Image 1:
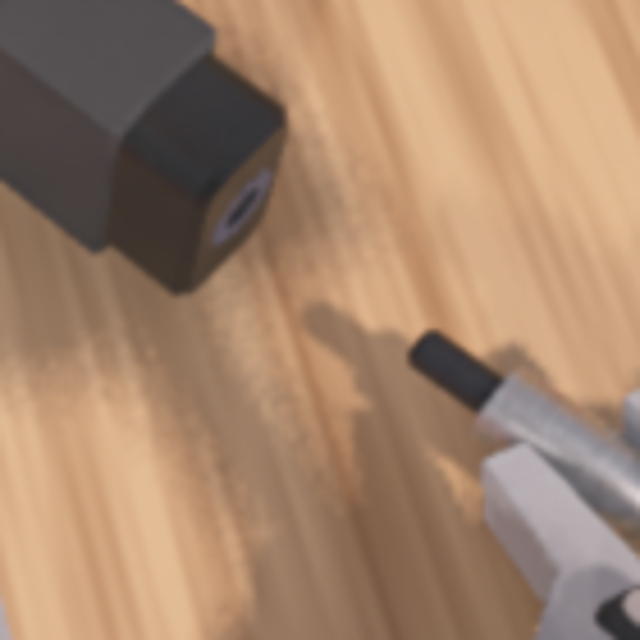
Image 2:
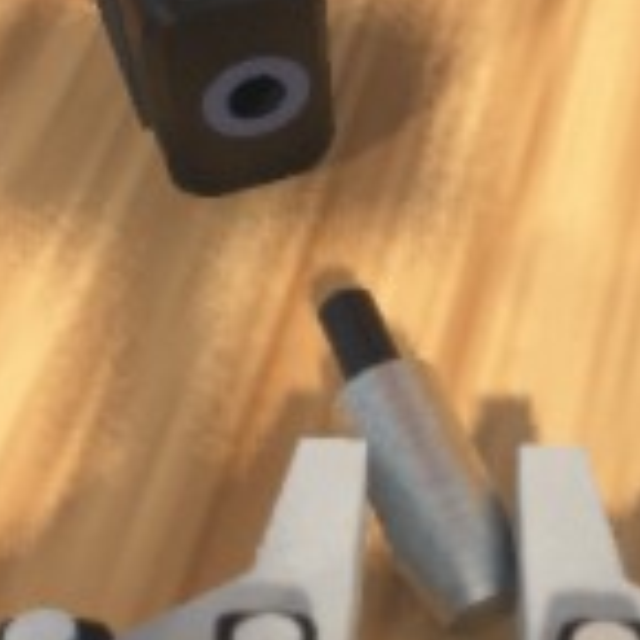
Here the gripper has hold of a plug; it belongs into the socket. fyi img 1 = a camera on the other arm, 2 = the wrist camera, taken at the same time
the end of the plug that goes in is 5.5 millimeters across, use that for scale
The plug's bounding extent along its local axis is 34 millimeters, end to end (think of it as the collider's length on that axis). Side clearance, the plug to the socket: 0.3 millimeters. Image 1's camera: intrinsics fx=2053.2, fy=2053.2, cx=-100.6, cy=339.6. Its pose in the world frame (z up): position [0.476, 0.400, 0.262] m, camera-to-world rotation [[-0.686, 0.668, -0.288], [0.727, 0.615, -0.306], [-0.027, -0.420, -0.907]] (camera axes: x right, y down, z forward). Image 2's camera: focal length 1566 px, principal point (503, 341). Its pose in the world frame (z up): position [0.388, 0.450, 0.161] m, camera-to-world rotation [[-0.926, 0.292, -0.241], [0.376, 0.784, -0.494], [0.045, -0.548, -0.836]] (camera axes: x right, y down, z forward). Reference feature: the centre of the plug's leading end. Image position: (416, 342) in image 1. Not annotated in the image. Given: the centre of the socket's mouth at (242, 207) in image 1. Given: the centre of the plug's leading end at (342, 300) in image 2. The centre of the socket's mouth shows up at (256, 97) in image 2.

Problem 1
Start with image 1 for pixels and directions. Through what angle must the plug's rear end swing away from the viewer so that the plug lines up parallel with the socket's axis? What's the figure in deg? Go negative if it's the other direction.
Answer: 1
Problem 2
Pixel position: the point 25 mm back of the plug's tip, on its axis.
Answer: (599, 474)
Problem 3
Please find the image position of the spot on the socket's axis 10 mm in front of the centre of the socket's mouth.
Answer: (307, 257)
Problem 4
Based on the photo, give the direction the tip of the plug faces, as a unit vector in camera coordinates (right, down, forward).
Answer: [-0.74, -0.59, 0.32]
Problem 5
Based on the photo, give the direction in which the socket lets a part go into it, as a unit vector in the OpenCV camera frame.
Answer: [-0.73, -0.61, 0.31]
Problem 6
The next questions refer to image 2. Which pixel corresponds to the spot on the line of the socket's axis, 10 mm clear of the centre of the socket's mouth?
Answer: (287, 170)
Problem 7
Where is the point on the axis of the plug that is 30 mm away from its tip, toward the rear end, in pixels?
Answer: (469, 575)
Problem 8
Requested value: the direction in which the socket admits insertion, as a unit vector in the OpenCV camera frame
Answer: [-0.38, -0.78, 0.49]
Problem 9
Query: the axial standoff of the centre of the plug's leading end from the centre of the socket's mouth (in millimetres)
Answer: 26.1 mm
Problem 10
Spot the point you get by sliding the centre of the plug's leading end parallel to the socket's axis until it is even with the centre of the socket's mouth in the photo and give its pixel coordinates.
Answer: (256, 99)
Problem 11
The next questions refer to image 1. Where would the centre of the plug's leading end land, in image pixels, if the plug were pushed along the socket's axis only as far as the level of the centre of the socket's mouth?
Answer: (241, 209)
